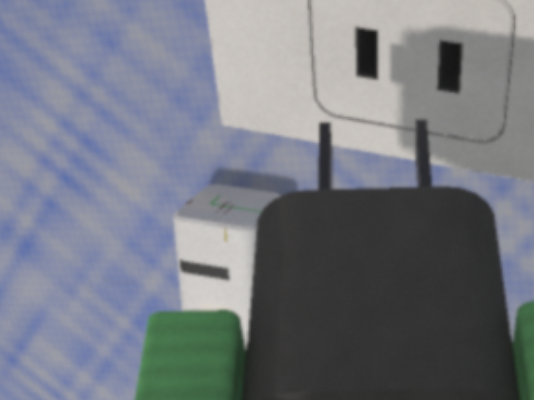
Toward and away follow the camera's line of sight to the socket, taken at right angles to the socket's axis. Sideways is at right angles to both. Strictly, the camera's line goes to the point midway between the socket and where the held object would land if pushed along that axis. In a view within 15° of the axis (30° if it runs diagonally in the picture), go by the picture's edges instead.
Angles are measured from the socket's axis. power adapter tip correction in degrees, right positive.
19
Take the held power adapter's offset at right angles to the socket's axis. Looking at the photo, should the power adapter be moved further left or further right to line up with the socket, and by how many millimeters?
Further left, 1.0 mm
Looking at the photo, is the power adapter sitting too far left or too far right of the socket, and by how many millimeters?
Too far right, 1.0 mm
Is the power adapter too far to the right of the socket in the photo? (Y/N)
Y
